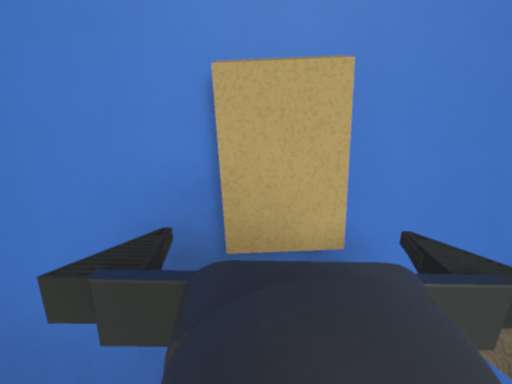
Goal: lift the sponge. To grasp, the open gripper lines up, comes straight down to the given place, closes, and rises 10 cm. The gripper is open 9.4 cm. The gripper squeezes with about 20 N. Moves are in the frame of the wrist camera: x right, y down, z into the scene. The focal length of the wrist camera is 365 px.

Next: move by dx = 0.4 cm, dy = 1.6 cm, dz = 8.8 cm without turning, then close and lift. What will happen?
A finger catches its edge, and pushes it aside.
